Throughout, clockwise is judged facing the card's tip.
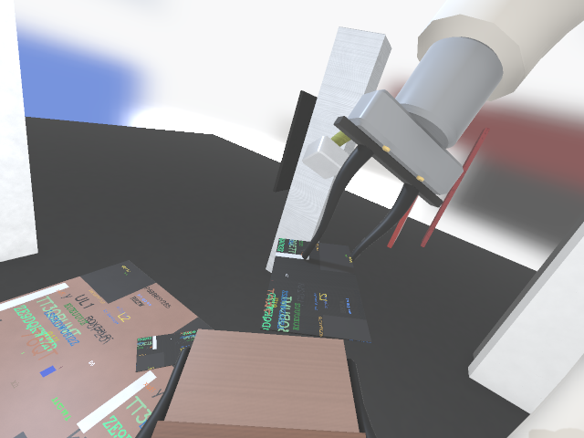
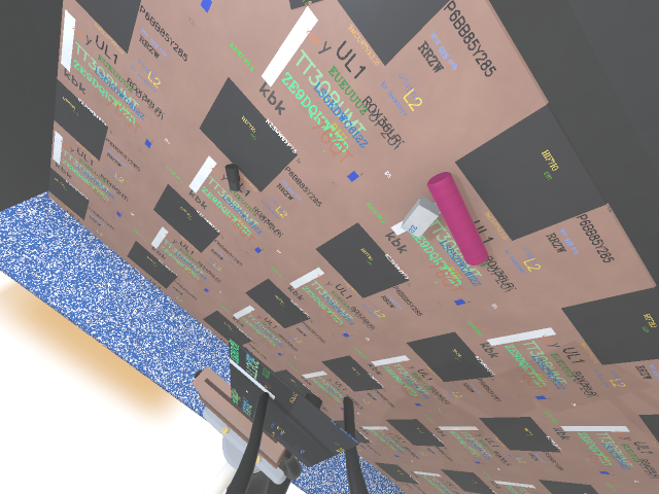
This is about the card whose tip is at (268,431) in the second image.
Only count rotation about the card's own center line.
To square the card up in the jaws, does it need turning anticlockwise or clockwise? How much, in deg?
32 deg clockwise
